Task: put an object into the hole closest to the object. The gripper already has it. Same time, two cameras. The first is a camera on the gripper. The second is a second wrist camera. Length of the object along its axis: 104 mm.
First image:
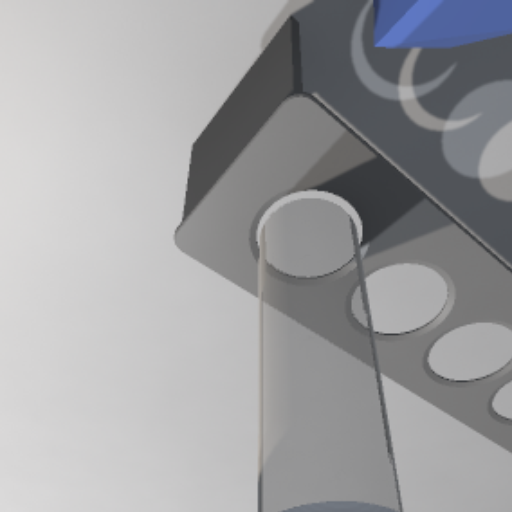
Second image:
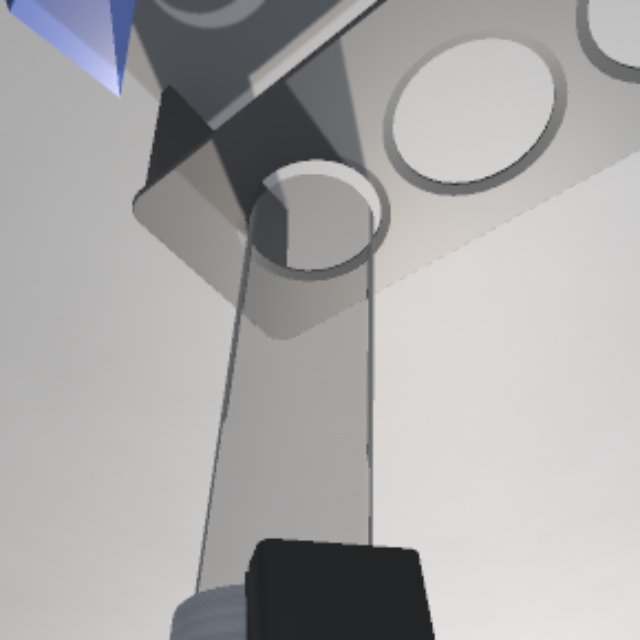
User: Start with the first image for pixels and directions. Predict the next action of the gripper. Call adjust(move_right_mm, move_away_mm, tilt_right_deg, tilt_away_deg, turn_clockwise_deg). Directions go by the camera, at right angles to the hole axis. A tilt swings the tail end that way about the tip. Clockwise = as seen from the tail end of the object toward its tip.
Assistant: adjust(0.4, 0.2, -1, 3, 0)
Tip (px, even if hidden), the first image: [308, 240]
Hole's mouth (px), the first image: [309, 239]
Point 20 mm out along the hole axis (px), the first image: [312, 289]
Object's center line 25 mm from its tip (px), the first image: [313, 301]
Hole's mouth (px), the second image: [312, 222]
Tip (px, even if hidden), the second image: [311, 226]
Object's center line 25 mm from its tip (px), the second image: [304, 308]
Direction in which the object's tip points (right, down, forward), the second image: [0.11, -0.83, 0.55]
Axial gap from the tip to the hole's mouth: 0.8 mm
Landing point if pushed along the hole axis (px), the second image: [311, 223]
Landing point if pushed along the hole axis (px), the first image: [308, 238]
